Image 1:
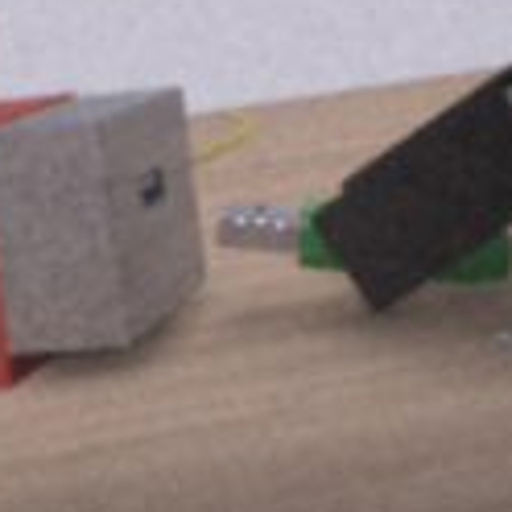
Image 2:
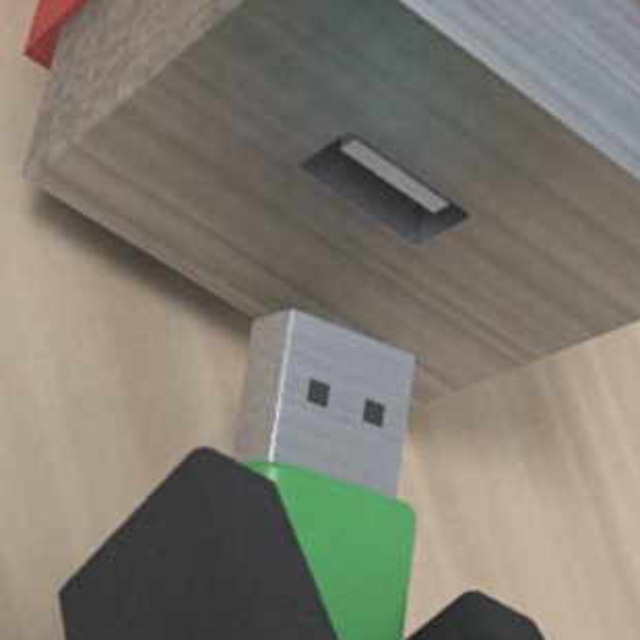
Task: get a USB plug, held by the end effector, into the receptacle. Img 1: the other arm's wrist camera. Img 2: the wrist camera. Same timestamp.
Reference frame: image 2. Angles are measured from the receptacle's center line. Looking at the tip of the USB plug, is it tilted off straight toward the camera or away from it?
Toward
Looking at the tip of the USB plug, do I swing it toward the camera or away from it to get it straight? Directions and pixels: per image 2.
Away
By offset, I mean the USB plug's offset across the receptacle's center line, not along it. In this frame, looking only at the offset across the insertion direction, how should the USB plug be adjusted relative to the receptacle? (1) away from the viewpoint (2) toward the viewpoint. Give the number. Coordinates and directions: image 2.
2
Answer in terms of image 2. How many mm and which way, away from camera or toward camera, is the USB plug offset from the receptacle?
7 mm away from the camera.
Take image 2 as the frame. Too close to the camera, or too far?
Too far.
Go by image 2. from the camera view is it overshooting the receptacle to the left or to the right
to the left
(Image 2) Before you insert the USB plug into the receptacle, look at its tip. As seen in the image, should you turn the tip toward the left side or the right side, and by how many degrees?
The left side, 2 degrees
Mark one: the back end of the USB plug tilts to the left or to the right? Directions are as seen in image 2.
left
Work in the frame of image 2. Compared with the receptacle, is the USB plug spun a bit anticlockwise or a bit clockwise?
anticlockwise
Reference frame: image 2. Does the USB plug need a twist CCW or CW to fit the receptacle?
It needs a 2° twist CW.
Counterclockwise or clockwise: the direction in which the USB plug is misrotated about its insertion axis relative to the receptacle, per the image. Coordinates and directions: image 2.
counterclockwise
